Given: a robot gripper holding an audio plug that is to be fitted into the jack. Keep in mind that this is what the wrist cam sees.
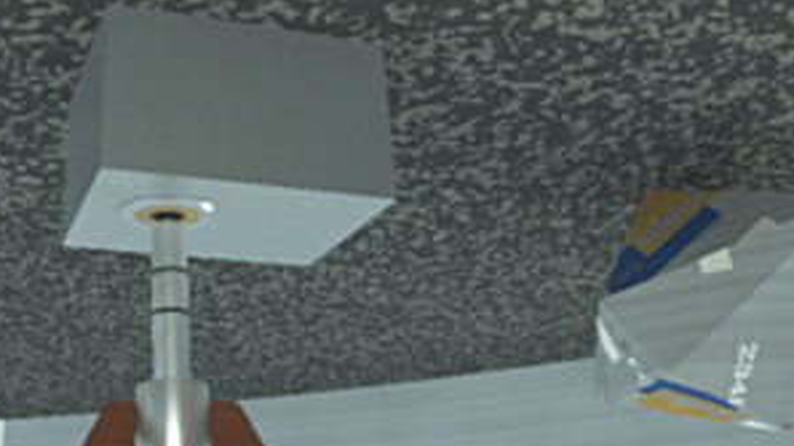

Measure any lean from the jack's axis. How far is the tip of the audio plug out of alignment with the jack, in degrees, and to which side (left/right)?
1.6 degrees, left

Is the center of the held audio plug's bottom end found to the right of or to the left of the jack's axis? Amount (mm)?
0.2 mm right

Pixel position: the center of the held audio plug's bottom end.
x=168, y=225

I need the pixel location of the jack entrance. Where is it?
x=167, y=216

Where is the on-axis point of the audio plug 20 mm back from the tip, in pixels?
x=171, y=331

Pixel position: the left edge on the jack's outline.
x=150, y=216

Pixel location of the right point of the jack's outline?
x=185, y=216

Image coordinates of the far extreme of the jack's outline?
x=167, y=222

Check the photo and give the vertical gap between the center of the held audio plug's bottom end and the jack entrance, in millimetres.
3.3

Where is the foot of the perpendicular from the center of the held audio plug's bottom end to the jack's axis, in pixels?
x=167, y=233

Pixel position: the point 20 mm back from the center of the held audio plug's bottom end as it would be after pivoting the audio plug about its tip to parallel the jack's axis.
x=167, y=332

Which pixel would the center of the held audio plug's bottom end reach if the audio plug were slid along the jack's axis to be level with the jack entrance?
x=168, y=208

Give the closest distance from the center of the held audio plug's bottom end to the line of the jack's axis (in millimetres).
4.5
